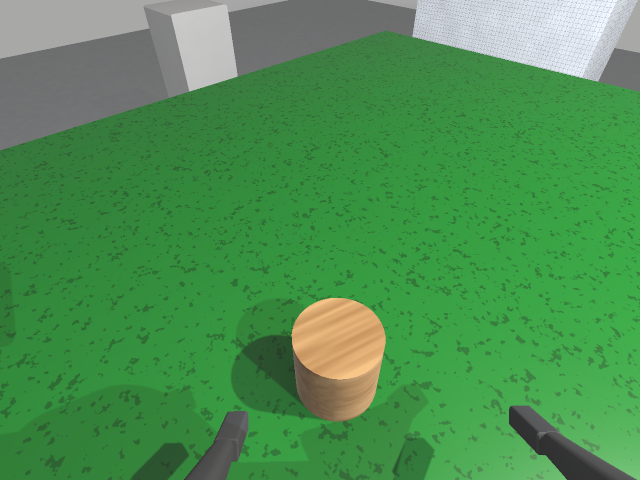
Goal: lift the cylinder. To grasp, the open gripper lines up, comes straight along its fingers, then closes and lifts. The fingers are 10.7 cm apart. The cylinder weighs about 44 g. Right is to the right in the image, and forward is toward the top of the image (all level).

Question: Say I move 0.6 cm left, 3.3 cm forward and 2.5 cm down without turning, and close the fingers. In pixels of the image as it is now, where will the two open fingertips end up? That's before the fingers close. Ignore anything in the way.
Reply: (253, 374) and (458, 370)

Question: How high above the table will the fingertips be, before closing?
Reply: 2.0 cm

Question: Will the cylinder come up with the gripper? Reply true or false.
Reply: true

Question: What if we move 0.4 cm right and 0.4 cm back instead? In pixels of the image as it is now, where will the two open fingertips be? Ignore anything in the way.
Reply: (258, 431) and (523, 425)
